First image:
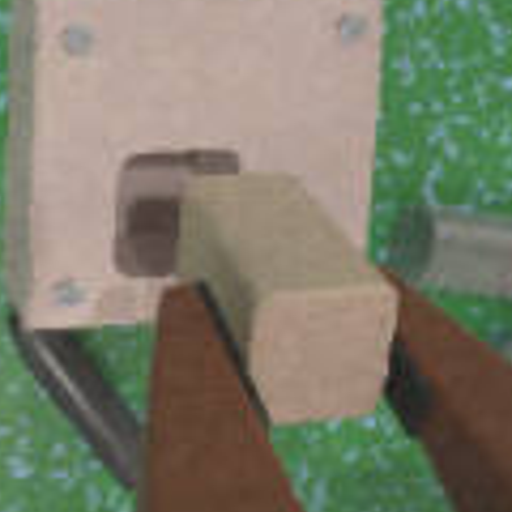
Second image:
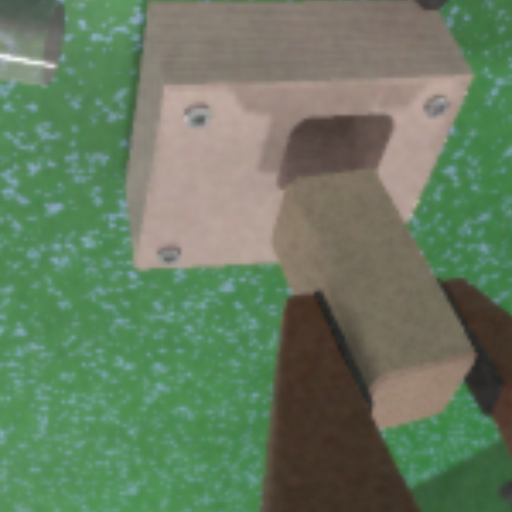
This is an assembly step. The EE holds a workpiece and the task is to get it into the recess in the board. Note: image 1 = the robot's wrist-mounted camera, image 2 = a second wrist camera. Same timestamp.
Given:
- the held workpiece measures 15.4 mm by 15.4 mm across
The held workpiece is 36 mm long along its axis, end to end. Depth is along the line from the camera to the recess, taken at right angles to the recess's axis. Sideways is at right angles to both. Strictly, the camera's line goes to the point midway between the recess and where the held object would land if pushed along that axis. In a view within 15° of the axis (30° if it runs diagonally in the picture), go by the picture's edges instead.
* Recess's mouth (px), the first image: (178, 214)
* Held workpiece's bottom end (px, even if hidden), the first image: (236, 228)
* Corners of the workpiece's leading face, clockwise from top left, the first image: (187, 178), (293, 174), (281, 275), (178, 280)
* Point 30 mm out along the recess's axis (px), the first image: (258, 288)
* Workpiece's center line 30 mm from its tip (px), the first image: (303, 331)
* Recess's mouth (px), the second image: (335, 154)
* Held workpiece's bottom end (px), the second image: (322, 206)
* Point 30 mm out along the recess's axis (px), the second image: (384, 305)
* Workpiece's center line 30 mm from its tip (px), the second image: (395, 359)
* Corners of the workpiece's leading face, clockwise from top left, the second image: (289, 179), (373, 167), (352, 230), (271, 242)
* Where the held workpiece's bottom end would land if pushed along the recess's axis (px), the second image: (307, 158)
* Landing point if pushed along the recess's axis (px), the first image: (210, 206)
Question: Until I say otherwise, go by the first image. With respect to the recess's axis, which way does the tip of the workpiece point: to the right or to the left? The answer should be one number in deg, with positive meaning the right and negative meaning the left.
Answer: 6
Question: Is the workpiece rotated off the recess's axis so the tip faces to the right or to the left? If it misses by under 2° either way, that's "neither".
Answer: Right
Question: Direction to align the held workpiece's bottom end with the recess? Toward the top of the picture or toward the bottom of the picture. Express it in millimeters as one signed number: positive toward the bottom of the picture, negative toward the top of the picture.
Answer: 0.7
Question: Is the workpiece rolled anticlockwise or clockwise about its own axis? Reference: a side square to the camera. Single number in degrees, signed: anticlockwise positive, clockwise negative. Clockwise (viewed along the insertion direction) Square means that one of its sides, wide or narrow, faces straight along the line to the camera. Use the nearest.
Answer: -36
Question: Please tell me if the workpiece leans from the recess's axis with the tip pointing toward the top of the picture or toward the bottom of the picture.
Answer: Up
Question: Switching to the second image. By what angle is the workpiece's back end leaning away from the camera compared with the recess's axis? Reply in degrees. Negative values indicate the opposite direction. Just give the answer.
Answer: -1
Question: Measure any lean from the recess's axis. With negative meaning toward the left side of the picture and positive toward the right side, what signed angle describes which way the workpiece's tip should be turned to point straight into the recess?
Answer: +7°
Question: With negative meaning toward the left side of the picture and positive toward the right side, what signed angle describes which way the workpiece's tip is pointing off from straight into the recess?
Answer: -7°
